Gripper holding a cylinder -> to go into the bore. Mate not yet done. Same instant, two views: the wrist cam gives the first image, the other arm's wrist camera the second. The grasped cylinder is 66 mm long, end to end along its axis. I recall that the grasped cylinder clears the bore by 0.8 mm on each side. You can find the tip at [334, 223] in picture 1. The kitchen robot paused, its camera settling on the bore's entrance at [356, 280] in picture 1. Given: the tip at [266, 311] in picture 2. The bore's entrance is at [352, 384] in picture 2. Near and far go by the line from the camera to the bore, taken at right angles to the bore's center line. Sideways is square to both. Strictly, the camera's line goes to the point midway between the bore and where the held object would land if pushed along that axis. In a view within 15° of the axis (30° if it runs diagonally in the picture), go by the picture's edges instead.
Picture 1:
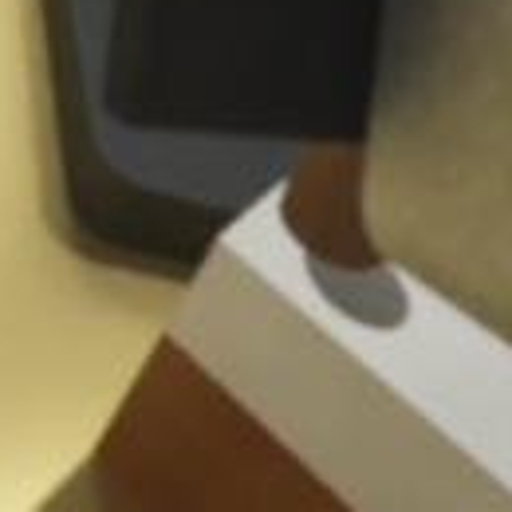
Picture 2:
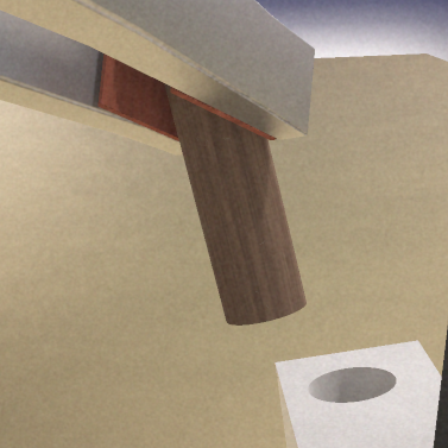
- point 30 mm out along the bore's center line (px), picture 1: [446, 147]
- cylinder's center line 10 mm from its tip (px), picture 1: [357, 173]
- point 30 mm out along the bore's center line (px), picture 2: [337, 248]
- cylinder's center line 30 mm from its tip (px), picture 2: [231, 171]
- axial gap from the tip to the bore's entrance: 16.9 mm
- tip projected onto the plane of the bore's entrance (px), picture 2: [276, 385]
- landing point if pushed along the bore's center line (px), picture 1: [286, 300]

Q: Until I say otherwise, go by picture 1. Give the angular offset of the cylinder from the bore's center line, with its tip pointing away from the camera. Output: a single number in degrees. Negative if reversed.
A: 5

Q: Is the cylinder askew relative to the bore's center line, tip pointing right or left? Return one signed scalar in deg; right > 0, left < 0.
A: 6

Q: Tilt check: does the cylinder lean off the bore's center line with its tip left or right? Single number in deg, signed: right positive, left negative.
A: 6

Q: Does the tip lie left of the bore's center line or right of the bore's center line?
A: left

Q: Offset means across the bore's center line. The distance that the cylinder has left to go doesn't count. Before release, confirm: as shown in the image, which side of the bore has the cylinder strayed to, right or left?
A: Left

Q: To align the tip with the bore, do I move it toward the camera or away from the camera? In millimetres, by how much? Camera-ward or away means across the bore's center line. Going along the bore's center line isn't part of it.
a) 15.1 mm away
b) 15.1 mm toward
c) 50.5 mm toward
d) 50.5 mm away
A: a

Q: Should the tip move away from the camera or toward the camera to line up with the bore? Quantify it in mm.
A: away, 15.1 mm
